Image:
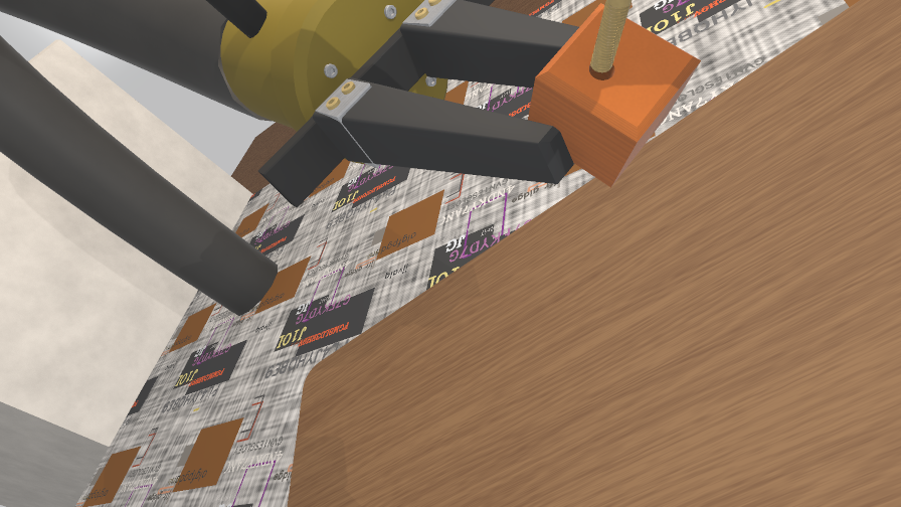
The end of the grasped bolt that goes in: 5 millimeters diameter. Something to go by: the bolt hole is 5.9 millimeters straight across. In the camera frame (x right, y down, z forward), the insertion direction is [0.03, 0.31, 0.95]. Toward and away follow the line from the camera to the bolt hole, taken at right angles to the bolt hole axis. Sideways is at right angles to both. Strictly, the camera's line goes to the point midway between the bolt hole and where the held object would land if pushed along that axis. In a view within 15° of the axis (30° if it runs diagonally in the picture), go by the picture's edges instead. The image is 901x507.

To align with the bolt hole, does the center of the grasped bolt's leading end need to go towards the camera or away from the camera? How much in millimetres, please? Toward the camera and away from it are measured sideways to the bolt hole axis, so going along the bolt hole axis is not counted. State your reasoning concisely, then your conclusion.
Tip at [601, 64], bolt hole at [601, 69]
Gap along the axis ≈ 0.3 mm
Pushed straight in, it lands at [600, 65]
Its miss has a component of 3.3 px away from the camera
Scale that way ≈ 3.68 px/mm
Offset = 3.3 / 3.68 = 0.9 mm
Answer: towards, 0.9 mm
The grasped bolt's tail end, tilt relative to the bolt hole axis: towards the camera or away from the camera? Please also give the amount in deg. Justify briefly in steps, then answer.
If it were straight, the grasped bolt would be seen about 39° from end-on
It's seen about 43° from end-on
Its tail end leans 43 - 39 = 4° away from the camera, so its tip points towards the camera
Answer: away, 4°
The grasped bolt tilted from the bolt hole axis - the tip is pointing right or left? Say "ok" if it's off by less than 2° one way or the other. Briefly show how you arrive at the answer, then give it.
Tip at [601, 64]
10 mm back along its center line: [610, 31]
If it were straight, that would be at [612, 34]
The difference has a component of 2.6 px left
At about 4.79 px/mm, that's 2.6 / 4.79 = 0.5 mm
Its tail end leans asin(0.5 / 10) = 3° that way, so its tip points right
Answer: right
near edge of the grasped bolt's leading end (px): [598, 72]
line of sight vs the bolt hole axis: 39°
